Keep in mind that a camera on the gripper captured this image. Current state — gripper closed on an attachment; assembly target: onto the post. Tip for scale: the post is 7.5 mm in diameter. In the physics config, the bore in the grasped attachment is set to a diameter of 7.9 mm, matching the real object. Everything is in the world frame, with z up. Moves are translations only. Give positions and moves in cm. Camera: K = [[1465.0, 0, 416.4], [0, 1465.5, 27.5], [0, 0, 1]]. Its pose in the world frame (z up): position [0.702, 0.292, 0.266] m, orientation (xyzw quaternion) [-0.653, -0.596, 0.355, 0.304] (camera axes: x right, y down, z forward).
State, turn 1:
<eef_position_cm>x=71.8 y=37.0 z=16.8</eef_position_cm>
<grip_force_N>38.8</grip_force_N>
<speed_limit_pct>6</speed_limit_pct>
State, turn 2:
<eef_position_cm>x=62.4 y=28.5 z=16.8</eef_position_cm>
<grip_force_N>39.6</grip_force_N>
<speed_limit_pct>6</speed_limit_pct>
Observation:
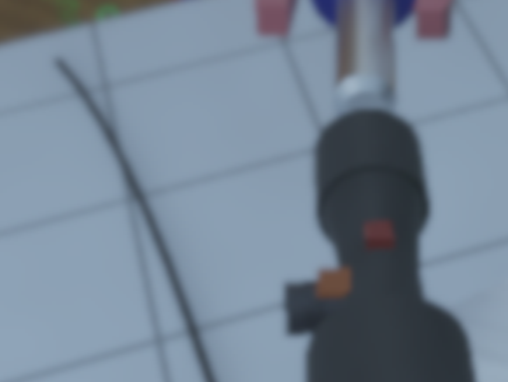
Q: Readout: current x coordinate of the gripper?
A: 62.4
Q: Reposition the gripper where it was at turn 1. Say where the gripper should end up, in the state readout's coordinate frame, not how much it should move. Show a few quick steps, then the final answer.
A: Now at x=62.4 y=28.5 z=16.8
Move by x=9.4 y=8.5 z=0.0
x: 62.4 + 9.4 = 71.8
y: 28.5 + 8.5 = 37.0
z: 16.8 + 0.0 = 16.8
=> x=71.8 y=37.0 z=16.8
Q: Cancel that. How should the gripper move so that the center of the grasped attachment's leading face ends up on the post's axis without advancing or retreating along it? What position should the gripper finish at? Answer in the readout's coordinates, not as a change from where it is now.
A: x=62.4 y=28.4 z=16.7
